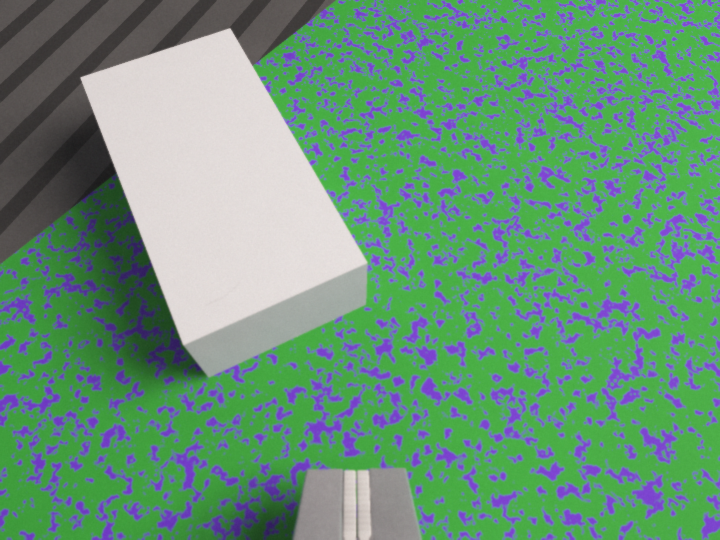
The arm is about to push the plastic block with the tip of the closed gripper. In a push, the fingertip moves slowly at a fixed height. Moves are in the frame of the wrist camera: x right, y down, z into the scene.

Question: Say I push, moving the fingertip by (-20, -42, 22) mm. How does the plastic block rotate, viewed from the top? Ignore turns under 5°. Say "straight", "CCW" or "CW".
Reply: straight

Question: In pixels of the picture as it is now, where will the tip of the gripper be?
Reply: (273, 277)

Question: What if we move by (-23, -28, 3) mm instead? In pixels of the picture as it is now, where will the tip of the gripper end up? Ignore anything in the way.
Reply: (245, 350)
